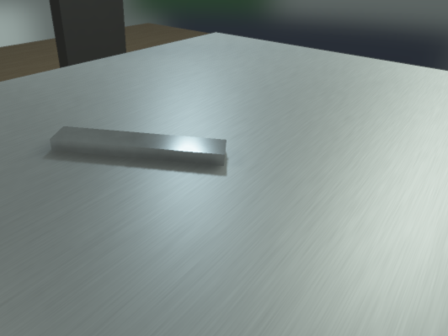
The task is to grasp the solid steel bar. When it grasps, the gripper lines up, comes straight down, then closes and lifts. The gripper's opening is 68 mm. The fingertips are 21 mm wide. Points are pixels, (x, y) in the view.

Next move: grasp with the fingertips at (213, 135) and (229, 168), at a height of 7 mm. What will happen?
It swings in the fingers, since they grip too far from its center of mass.
